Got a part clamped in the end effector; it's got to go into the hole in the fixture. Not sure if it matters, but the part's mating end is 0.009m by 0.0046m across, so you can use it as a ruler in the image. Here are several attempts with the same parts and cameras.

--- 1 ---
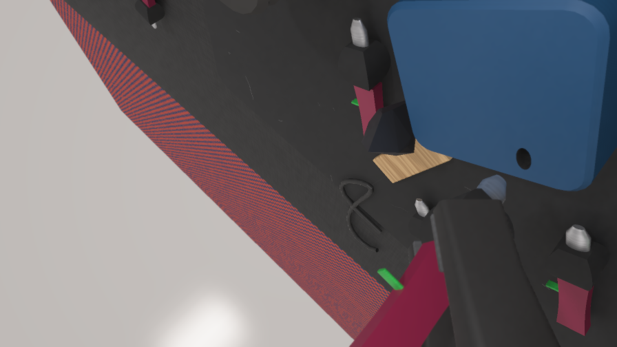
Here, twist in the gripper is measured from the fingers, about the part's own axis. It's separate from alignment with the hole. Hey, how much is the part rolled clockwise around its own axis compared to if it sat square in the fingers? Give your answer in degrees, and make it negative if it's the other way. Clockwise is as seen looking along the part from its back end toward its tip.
20

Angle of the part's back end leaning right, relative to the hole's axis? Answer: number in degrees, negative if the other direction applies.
4

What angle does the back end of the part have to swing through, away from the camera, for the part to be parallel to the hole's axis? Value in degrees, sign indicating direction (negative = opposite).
3

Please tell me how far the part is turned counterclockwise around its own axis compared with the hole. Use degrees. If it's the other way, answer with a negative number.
42

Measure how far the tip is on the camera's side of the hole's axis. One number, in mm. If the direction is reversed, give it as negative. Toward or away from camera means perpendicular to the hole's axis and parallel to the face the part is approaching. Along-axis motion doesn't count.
2.4
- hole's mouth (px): (523, 159)
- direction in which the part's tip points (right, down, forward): [0.65, -0.64, 0.42]
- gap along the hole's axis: 13.6 mm

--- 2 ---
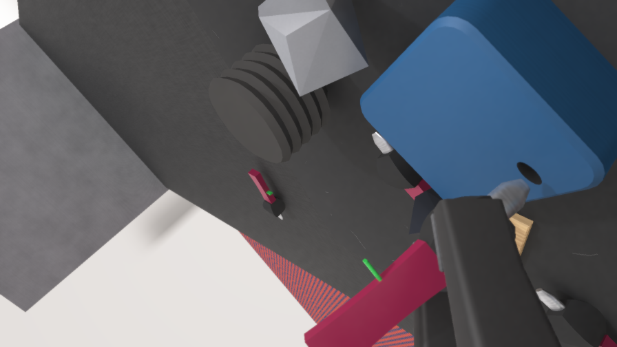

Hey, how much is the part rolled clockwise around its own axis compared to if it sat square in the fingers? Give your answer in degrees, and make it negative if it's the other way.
22

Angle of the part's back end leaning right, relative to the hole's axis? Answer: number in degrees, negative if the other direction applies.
-13

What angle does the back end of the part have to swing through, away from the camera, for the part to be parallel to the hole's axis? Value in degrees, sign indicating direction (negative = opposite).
-12

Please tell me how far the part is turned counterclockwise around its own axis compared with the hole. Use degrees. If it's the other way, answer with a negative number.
1

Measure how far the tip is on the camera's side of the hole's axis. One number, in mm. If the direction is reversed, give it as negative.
2.0
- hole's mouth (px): (529, 173)
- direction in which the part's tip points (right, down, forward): [0.78, -0.62, 0.07]
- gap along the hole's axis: 5.7 mm

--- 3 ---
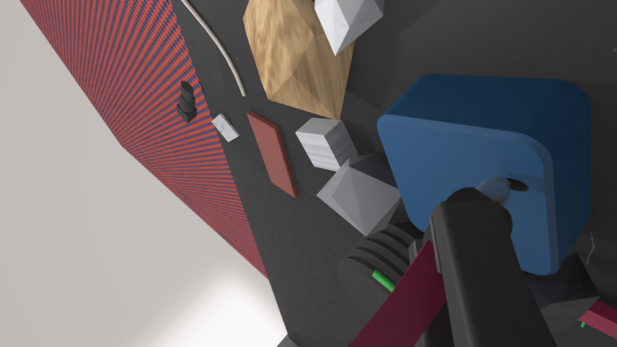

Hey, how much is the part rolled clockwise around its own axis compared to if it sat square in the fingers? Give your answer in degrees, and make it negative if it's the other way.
0

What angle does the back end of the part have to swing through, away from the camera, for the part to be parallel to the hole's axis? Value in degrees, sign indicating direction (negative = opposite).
-1

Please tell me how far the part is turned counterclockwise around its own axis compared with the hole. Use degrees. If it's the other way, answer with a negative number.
-32

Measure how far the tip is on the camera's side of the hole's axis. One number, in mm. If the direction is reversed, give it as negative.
1.9
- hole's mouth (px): (513, 184)
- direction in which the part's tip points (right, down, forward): [0.66, -0.65, 0.38]
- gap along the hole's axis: 1.8 mm

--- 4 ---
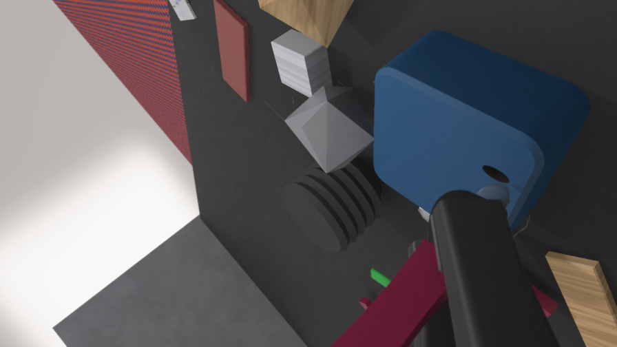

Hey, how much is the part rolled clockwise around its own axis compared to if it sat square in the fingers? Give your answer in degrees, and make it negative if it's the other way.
-18

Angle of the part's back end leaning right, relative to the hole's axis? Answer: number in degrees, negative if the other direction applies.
2

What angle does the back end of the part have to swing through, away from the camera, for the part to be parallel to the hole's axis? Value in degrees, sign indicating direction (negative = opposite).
6

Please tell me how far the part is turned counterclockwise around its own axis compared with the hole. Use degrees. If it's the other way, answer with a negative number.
8

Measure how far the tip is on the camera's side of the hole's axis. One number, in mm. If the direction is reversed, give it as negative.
0.9
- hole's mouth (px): (495, 174)
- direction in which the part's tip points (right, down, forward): [0.69, -0.56, 0.45]
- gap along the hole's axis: 3.0 mm

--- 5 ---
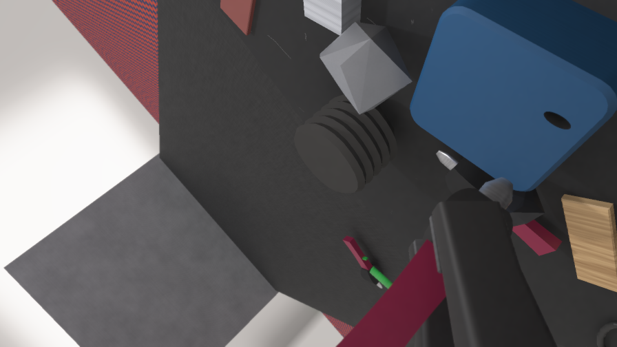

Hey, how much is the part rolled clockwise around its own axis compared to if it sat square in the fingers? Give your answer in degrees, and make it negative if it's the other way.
0

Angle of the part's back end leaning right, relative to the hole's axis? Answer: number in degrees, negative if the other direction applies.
0

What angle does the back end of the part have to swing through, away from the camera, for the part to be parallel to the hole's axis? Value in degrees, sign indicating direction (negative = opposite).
0

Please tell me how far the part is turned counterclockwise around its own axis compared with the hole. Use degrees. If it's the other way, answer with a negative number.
0

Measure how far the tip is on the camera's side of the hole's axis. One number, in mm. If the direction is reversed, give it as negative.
0.0
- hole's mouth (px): (557, 120)
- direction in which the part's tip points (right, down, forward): [0.70, -0.63, 0.35]
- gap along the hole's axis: 32.0 mm
